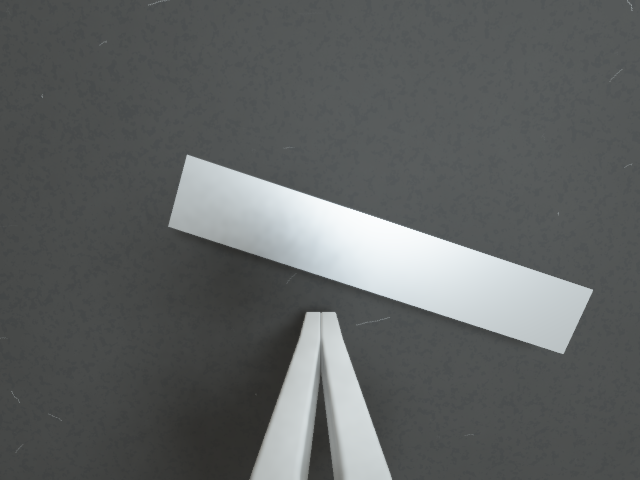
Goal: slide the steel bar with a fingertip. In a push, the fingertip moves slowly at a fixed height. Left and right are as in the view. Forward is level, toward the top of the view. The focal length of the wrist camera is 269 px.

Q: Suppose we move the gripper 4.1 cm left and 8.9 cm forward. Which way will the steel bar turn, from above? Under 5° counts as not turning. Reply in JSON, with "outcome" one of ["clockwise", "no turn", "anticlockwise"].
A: {"outcome": "clockwise"}
